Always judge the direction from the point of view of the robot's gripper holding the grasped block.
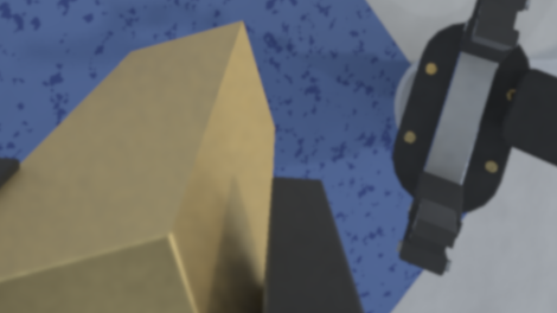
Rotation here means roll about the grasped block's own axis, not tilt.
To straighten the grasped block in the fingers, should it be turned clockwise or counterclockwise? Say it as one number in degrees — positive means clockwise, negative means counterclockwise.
20

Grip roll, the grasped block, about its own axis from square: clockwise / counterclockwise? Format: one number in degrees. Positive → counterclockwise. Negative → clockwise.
20
